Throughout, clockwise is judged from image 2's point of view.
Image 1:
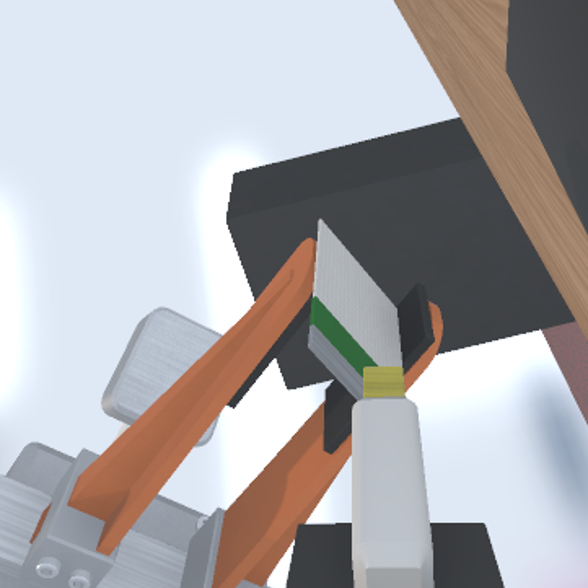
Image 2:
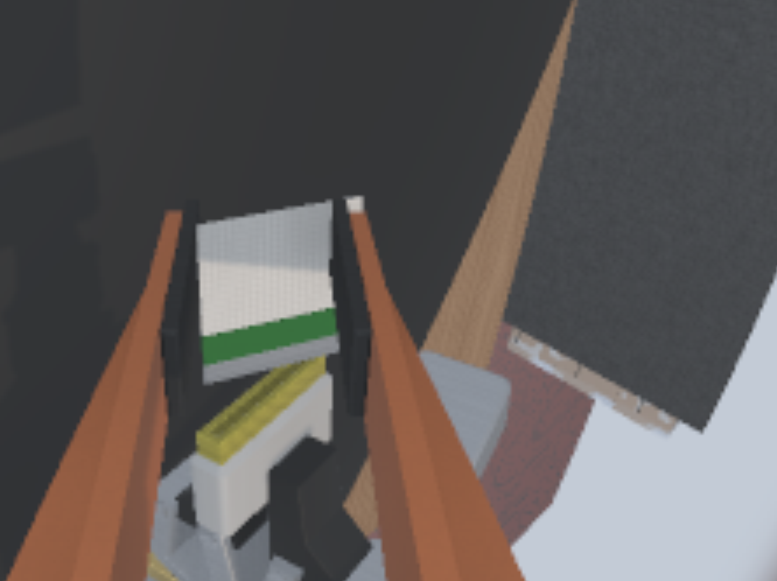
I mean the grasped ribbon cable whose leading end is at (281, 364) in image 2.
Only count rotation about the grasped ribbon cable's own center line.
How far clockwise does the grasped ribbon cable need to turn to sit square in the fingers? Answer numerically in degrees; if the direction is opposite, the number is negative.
22

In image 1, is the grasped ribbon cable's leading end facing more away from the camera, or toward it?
Toward

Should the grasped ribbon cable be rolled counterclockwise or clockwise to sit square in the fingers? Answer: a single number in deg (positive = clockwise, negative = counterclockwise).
22
